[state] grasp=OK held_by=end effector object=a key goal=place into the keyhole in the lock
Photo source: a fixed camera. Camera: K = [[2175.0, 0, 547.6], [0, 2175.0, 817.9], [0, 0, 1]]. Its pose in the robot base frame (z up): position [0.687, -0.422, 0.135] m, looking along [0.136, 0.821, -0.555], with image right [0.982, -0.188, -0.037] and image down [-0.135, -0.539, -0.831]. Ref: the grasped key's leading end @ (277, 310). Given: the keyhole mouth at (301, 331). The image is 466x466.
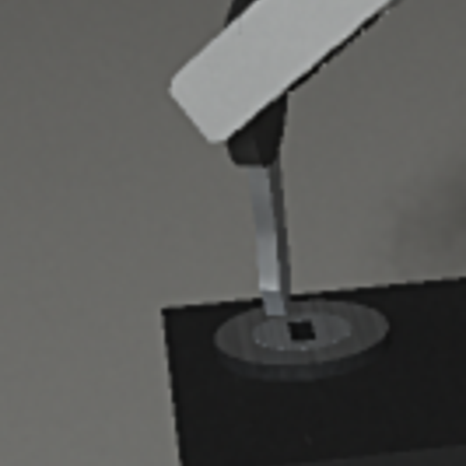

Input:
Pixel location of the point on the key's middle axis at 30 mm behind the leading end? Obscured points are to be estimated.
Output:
(255, 81)
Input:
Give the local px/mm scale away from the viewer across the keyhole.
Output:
2.9
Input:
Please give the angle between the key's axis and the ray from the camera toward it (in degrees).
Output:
57.5°
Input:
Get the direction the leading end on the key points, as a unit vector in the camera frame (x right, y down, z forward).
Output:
[0.00, 0.70, 0.72]
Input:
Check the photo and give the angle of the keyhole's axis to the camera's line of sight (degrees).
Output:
69.3°
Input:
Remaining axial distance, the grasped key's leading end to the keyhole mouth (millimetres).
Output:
2.9 mm
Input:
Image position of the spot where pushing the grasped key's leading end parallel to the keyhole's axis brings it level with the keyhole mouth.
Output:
(280, 333)
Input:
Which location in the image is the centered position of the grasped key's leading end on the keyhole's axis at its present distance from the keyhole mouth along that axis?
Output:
(299, 309)
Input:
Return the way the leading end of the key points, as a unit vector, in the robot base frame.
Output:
[0.00, 0.21, -0.98]
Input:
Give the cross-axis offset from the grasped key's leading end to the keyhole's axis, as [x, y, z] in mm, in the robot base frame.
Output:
[2.6, -0.1, 0.0]
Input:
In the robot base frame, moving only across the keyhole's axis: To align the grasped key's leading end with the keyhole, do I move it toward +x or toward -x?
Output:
+x
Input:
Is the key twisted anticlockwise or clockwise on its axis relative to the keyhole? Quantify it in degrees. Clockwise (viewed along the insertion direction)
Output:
Unclear from this view: probably between 30.0° clockwise and 2.0° anticlockwise. I'd look again from closer, or from another side.
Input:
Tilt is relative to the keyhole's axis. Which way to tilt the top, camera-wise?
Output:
Away from the camera.
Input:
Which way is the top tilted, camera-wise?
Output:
Toward the camera.
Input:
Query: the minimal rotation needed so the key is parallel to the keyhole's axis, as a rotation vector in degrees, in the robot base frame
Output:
[-12, 0, 0]
